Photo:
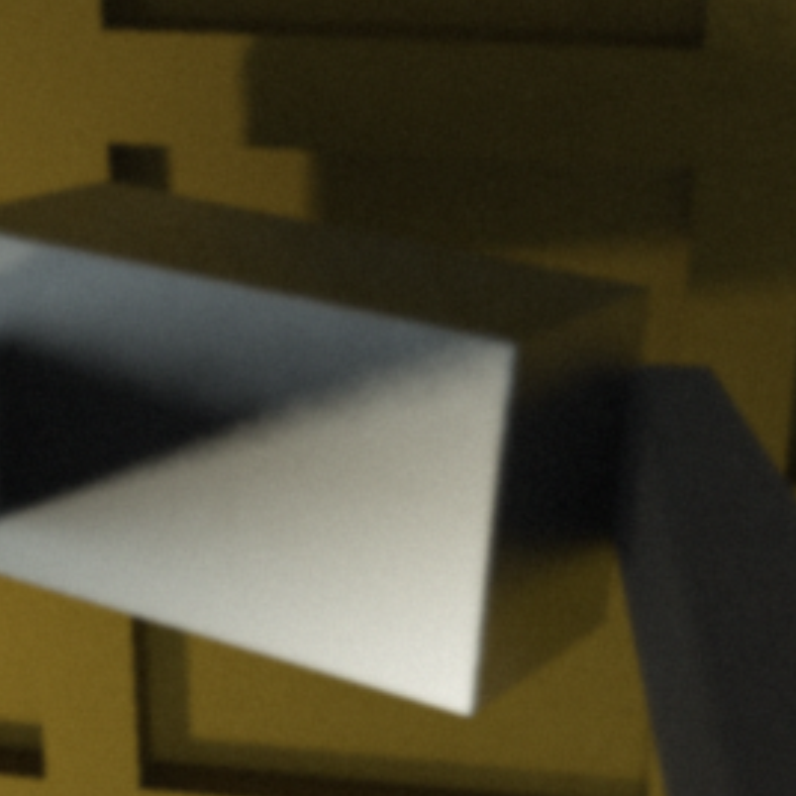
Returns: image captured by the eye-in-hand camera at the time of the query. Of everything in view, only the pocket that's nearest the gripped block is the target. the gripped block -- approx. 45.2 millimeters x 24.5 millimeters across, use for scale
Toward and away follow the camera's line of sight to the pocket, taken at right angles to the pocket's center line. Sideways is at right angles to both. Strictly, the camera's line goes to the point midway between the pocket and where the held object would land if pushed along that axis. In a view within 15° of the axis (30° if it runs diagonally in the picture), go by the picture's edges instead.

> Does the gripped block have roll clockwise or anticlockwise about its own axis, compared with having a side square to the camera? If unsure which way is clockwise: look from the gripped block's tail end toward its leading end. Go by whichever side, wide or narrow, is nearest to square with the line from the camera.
clockwise
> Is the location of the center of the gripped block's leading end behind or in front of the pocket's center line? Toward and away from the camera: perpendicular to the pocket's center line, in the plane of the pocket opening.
in front
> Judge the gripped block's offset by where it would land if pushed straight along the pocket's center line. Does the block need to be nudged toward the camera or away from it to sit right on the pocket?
Away from it
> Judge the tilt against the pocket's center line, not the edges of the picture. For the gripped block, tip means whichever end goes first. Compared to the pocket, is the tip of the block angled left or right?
Right.
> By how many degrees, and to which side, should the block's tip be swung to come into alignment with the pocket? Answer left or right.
21 degrees, left
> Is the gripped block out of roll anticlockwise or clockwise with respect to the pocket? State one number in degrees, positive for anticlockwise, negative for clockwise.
-2
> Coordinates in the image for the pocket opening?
[391, 312]
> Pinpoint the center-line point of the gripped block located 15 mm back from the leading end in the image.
[240, 437]
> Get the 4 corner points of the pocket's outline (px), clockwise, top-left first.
[106, 142], [695, 167], [671, 480], [121, 442]
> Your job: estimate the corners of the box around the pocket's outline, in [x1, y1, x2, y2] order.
[106, 142, 695, 480]
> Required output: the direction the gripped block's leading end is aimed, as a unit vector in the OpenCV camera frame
[0.53, -0.29, 0.80]
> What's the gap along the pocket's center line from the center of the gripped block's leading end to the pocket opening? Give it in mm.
20.5 mm
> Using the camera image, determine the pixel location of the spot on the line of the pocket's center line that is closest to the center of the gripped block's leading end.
[347, 407]
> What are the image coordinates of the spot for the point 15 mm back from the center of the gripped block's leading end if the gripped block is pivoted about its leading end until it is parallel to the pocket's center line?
[309, 475]
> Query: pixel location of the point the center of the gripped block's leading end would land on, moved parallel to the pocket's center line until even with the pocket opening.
[392, 300]
